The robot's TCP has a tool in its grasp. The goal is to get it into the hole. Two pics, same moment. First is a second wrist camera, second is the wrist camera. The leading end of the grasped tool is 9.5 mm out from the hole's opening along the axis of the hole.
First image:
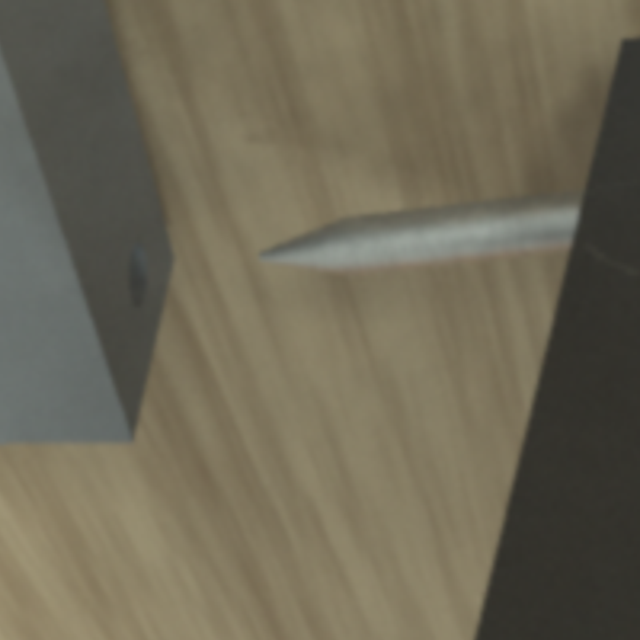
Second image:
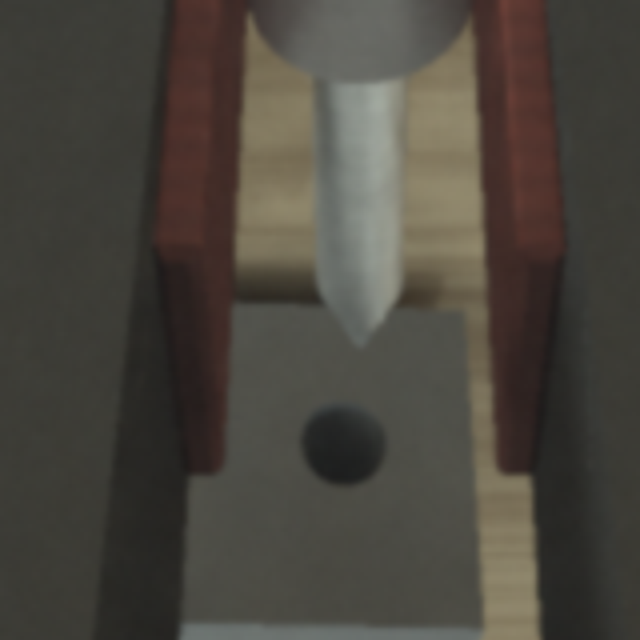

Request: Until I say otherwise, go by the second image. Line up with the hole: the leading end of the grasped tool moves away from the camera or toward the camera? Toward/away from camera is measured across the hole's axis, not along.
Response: Toward
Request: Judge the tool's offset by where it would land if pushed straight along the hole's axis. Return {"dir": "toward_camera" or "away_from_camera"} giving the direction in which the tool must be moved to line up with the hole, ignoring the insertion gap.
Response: {"dir": "toward_camera"}
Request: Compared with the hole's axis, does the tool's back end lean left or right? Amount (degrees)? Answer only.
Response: 6 degrees left
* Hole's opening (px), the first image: (138, 274)
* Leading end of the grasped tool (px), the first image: (259, 256)
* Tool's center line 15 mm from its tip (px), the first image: (444, 235)
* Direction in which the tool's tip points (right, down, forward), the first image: [-0.99, 0.12, 0.10]
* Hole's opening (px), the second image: (343, 443)
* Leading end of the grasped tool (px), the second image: (359, 341)
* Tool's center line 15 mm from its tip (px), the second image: (359, 196)
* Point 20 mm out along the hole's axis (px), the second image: (382, 277)
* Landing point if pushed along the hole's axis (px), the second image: (342, 415)
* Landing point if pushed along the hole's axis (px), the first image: (142, 258)
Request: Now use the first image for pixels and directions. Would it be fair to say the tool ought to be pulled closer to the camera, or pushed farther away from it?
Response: pulled
